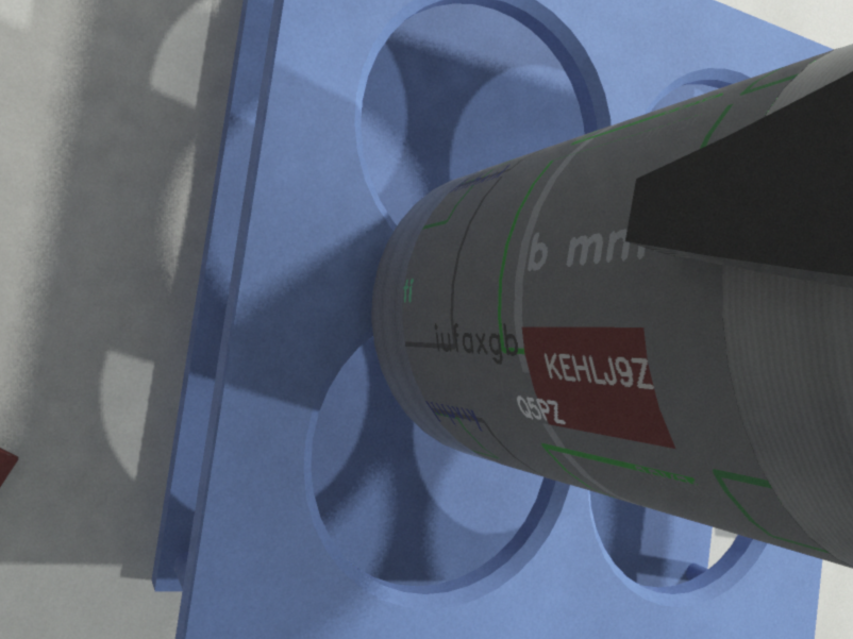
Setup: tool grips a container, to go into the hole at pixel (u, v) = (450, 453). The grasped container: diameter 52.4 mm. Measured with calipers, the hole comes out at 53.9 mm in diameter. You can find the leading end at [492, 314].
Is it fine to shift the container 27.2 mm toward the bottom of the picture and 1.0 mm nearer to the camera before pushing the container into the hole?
Not yet. Tilt the container's rear end 3° toward the bottom of the picture, pivoting on its leading end. Then make that move, and push it straight in.
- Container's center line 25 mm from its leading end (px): [585, 312]
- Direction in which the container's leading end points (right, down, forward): [-0.41, 0.04, 0.91]
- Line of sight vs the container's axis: 35°
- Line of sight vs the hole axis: 32°
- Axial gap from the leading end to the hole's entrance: 2.9 mm
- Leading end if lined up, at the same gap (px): [458, 456]
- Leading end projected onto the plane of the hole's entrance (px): [484, 313]
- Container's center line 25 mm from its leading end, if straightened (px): [581, 318]
